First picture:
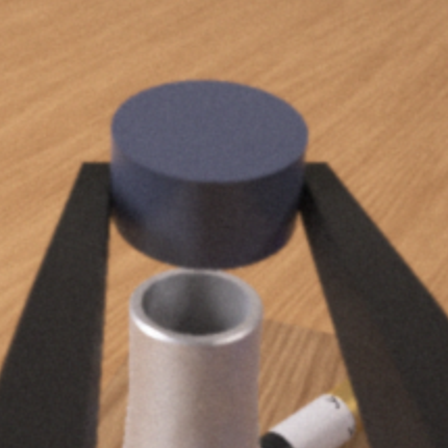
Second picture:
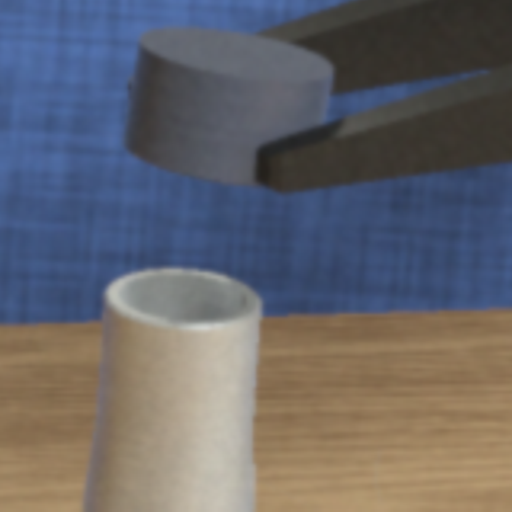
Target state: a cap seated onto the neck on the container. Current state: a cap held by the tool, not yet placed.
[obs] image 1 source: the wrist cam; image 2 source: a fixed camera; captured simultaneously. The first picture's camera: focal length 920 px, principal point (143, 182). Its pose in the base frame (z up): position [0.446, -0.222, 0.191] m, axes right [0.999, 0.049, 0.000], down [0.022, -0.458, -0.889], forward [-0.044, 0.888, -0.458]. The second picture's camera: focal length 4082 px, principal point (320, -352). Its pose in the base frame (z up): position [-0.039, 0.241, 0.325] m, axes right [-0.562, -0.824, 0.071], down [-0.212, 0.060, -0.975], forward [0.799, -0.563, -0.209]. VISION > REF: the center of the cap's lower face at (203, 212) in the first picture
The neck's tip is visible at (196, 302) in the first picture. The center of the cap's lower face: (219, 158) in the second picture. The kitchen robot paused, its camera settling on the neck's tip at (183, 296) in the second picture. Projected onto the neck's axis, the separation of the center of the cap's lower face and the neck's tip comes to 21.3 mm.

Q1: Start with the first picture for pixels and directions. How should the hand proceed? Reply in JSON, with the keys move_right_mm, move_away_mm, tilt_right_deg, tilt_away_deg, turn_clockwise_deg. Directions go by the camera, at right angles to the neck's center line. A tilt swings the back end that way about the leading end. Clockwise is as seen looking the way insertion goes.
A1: {"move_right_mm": -0.8, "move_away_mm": 5.3, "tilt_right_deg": -1, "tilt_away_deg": 7, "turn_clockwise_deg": 0}
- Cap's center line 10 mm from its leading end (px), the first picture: (207, 161)
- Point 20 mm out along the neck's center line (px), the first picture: (199, 204)
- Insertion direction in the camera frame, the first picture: [0.00, 0.89, 0.46]
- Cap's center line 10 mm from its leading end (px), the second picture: (229, 94)
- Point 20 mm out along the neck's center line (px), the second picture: (191, 172)
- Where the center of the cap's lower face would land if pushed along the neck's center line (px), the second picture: (209, 290)
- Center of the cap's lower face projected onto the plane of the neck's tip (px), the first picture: (200, 320)

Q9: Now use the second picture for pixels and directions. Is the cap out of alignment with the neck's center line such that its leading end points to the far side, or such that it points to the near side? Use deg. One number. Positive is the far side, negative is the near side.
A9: -5
